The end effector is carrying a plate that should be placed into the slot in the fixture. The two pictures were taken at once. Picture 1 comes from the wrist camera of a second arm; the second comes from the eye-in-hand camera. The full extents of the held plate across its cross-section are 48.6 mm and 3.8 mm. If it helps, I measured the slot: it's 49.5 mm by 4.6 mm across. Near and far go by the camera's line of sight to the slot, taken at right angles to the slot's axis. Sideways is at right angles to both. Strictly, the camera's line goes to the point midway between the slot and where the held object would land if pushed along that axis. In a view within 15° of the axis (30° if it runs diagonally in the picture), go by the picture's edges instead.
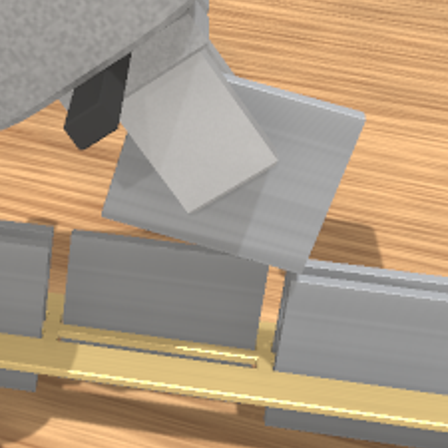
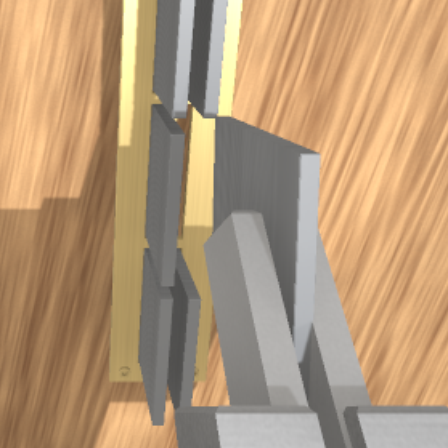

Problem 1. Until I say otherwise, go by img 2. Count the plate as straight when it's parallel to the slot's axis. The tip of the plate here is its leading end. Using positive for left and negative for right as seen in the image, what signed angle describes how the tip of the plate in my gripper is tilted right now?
7°
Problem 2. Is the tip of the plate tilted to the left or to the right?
The tip is tilted to the left.
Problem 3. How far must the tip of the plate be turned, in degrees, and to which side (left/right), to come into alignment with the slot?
7 degrees, right
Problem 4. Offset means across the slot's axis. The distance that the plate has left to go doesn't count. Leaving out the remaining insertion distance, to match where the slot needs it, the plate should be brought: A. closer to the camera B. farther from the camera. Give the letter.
B
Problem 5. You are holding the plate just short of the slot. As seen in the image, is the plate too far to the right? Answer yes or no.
Yes
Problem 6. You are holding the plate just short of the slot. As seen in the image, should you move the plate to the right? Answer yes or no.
No
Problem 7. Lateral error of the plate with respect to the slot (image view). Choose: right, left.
Right
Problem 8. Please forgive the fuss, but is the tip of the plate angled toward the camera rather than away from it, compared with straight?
No
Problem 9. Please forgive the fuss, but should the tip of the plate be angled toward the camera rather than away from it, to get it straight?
Yes
